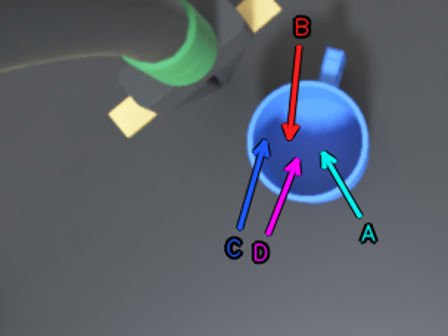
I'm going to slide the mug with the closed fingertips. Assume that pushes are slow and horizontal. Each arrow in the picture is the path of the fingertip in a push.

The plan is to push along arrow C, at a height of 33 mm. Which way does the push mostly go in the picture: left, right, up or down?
up

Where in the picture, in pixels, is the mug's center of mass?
(314, 137)

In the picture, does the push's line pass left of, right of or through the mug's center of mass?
Left of it

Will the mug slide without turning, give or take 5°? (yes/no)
no
